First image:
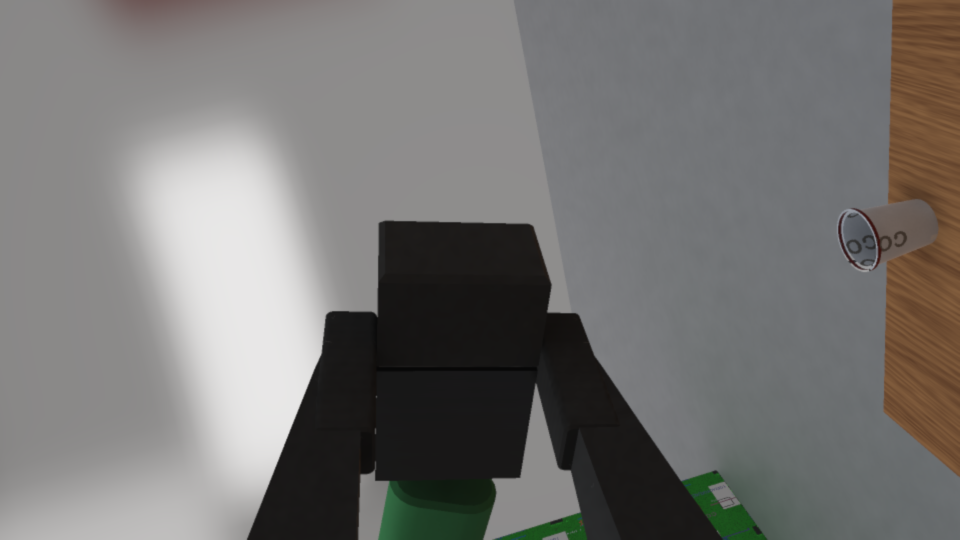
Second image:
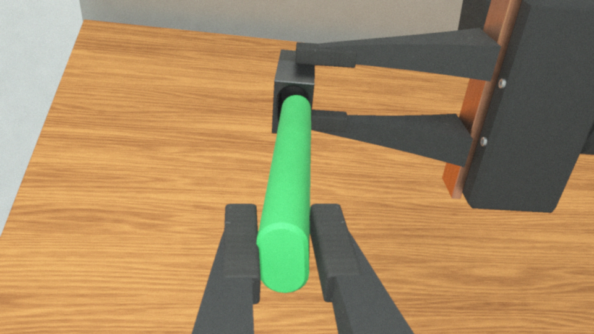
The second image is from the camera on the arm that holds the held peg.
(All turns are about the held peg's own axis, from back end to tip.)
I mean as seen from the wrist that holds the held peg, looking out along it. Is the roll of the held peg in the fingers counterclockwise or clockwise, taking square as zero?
Counterclockwise
